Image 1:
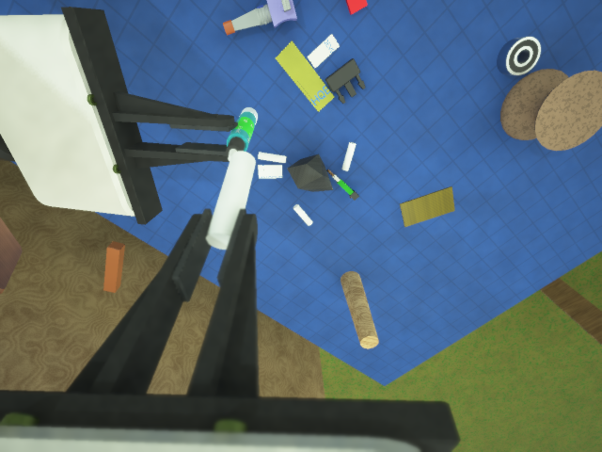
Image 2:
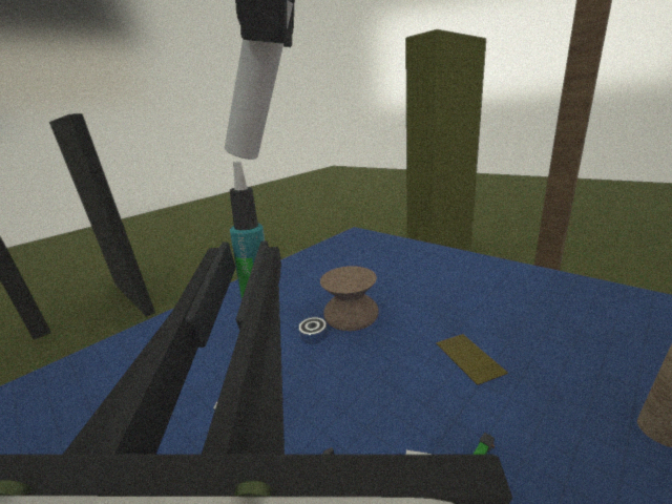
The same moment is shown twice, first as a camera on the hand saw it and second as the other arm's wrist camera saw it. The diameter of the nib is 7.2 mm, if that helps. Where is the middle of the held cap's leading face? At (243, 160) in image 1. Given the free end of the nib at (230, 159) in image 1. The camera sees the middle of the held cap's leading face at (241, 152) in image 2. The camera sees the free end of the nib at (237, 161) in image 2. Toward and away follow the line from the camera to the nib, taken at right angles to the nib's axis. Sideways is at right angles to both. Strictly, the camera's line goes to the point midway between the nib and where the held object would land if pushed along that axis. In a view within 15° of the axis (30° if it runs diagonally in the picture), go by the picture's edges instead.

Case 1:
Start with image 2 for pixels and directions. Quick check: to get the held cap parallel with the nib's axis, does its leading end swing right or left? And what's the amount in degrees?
right, 17.9°
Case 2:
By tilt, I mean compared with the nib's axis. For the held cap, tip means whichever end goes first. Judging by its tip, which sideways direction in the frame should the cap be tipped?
Right
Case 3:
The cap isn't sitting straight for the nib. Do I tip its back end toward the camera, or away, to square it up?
Away
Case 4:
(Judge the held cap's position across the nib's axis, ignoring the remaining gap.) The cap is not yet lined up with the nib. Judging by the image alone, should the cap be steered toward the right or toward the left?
Toward the left
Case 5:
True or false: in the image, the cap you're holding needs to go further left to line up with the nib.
True
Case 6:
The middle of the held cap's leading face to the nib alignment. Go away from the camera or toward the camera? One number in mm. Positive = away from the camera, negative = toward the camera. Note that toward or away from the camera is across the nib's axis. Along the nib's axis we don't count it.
-5.2
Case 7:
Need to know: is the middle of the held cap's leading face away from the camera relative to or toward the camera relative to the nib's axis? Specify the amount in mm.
away, 5.2 mm
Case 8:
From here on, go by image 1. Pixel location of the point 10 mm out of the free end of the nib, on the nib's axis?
(226, 168)
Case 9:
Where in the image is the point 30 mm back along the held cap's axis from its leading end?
(227, 219)
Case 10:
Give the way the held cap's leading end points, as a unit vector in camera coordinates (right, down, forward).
[0.07, -0.81, 0.59]
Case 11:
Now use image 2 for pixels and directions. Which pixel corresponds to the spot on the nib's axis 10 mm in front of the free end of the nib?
(231, 123)
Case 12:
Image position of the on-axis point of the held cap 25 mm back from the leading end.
(259, 60)
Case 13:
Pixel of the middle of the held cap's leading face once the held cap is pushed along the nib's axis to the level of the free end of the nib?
(242, 159)
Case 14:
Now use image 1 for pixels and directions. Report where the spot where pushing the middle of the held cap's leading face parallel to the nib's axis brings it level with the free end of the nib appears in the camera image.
(244, 158)
